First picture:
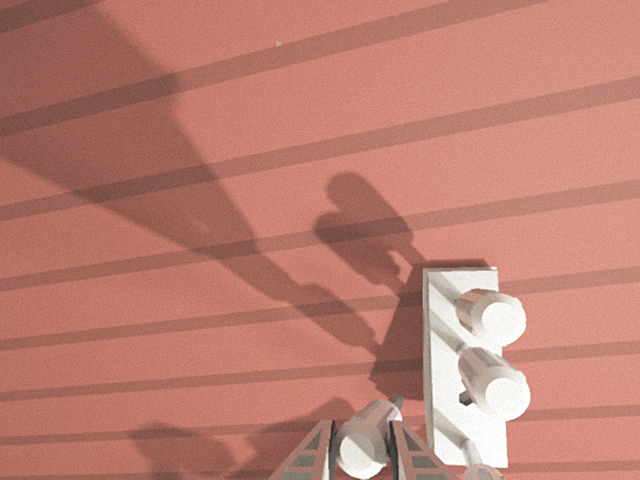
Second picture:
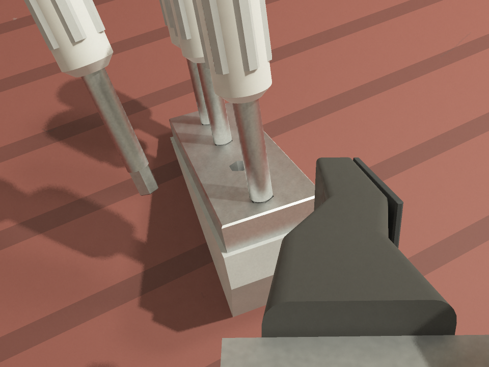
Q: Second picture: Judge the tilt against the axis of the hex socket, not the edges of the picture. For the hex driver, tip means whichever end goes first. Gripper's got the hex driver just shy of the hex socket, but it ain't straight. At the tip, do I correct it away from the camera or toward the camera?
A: Away
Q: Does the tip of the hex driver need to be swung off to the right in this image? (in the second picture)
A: No.
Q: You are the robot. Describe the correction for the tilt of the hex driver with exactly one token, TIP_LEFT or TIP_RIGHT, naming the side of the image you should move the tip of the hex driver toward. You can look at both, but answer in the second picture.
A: TIP_LEFT
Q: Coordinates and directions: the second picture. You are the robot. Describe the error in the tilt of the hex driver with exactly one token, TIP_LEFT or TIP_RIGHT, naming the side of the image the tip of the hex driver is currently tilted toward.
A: TIP_RIGHT
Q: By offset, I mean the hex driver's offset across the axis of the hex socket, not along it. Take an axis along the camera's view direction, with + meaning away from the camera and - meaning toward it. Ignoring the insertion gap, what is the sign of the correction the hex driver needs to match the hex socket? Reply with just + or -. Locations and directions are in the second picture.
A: +
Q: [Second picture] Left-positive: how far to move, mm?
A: -34.7 mm
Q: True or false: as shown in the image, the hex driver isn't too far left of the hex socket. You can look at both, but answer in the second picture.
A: False
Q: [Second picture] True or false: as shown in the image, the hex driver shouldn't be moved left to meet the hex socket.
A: True
